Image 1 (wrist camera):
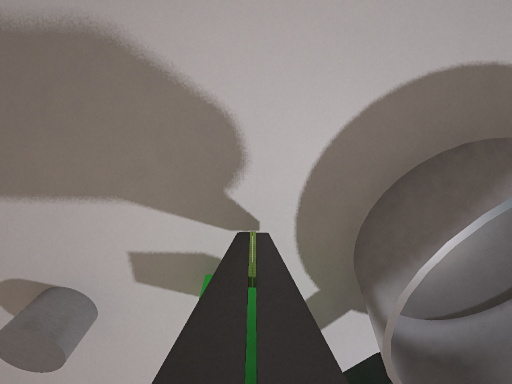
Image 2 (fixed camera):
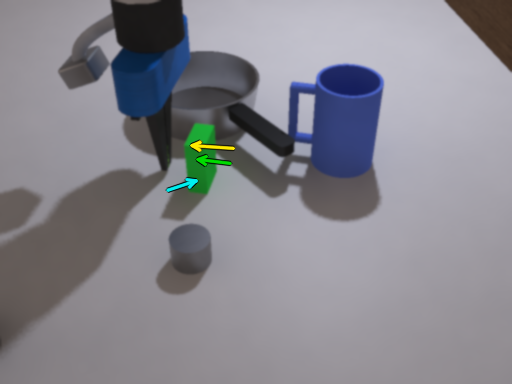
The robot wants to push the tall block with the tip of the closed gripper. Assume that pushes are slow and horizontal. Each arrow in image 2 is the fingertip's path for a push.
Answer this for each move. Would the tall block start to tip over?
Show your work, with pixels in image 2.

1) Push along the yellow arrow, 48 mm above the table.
Center of mass: [201, 159]
Path: [233, 148] to [192, 145]
The push is 48 mm up, and the edge of the base is 11 mm past the center of mass.
Tipping takes table friction over about 0.2, and most tables have more.
Answer: Yes
